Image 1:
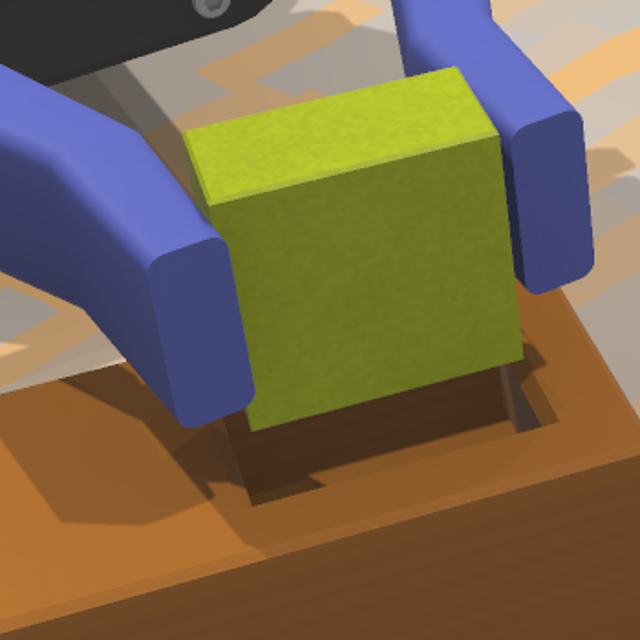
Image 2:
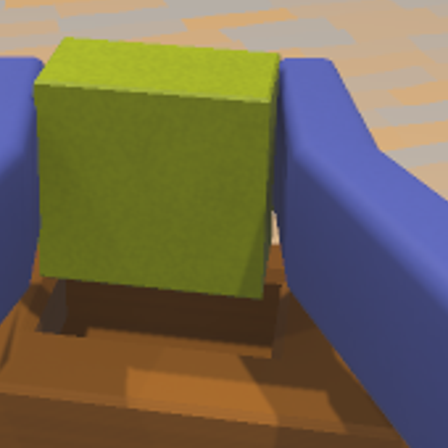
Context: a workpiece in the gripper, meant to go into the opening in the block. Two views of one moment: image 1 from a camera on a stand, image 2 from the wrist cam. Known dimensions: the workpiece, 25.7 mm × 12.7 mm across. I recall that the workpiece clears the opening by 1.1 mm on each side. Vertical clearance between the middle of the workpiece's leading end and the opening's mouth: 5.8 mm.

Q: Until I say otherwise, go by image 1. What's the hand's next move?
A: It's lined up and straight, so guide it straight in.
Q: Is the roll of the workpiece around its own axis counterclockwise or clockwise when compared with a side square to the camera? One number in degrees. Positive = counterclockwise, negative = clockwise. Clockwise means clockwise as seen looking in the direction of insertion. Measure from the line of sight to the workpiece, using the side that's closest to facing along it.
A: 9.3
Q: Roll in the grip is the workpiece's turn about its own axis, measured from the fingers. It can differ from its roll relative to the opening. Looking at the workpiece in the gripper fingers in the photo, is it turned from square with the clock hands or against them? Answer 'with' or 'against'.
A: with
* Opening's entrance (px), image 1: x=377, y=409
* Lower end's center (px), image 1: x=372, y=358
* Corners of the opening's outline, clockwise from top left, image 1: x=218, y=402, x=494, y=329, x=541, y=417, x=250, y=497
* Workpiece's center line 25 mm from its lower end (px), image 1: x=337, y=131
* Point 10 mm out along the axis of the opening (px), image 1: x=364, y=324
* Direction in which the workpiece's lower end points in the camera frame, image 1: [0.10, 0.85, 0.51]
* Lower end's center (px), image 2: x=159, y=258
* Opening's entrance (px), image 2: x=161, y=299
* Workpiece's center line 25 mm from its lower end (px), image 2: x=160, y=66
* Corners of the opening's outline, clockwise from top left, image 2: x=65, y=253, x=282, y=275, x=271, y=350, x=32, y=324
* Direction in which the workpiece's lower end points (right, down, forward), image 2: [-0.02, 0.94, 0.35]
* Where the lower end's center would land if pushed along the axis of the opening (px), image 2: x=159, y=299
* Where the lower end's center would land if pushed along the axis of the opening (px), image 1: x=380, y=407
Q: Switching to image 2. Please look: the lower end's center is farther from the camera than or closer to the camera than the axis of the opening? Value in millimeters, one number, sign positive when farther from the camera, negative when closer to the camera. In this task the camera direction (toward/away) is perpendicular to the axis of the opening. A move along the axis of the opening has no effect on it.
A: -0.2
